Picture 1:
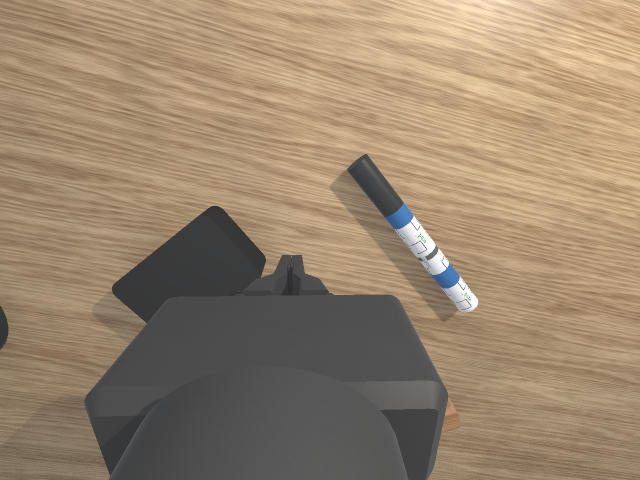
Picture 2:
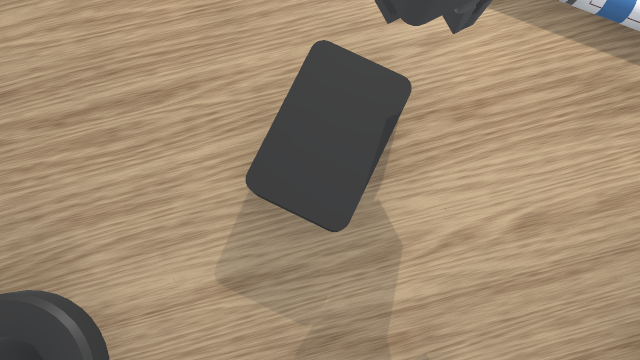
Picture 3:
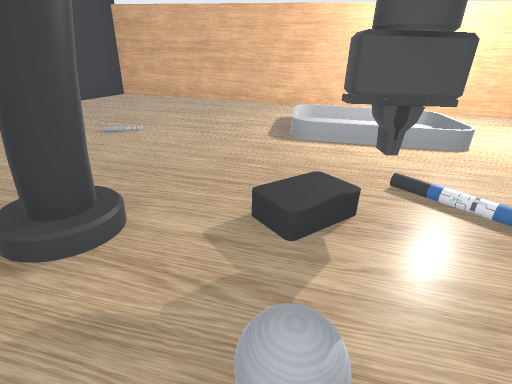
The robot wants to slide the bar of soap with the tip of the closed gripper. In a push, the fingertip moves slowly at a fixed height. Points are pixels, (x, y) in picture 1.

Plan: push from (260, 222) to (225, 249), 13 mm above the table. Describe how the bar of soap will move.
It slides along with almost no turn.
